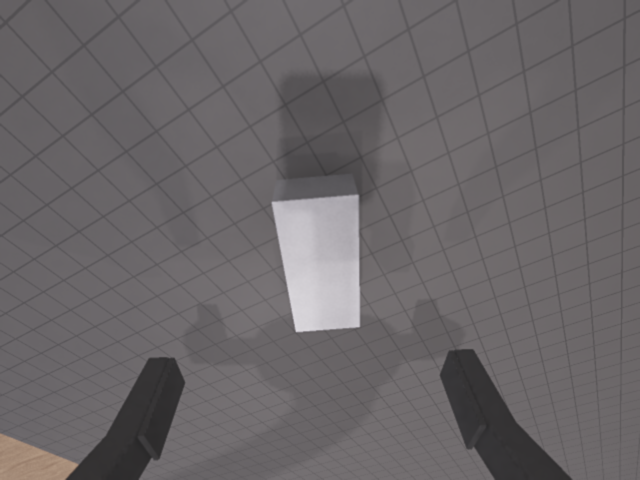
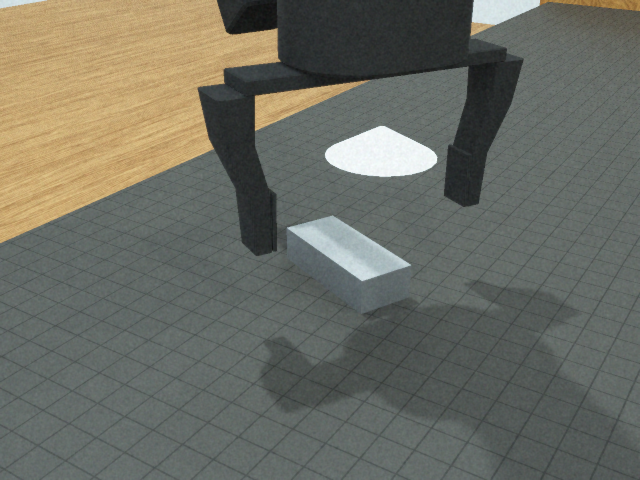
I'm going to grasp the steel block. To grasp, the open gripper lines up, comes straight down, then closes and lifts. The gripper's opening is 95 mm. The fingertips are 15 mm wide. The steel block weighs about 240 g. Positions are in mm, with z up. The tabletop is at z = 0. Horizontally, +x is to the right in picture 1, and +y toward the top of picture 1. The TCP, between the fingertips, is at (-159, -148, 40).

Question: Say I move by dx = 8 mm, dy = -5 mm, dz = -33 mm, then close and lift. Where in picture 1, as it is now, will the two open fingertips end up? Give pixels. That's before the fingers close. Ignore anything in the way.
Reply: (225, 310) and (433, 305)

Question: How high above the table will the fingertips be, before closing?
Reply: 8 mm

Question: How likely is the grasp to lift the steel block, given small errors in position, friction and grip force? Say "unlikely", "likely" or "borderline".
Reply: likely
